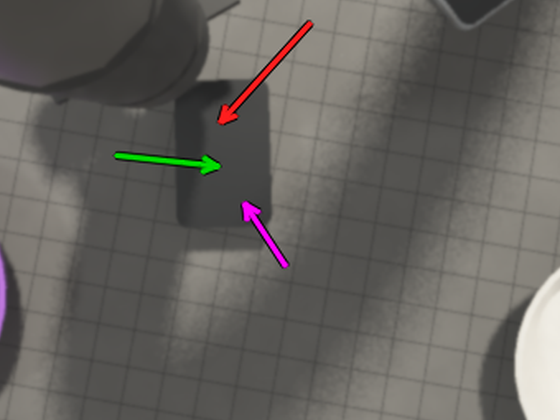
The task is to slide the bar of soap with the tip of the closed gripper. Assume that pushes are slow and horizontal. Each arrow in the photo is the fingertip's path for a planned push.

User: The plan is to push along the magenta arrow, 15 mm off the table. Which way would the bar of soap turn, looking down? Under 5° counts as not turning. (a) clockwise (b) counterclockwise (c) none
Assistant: c
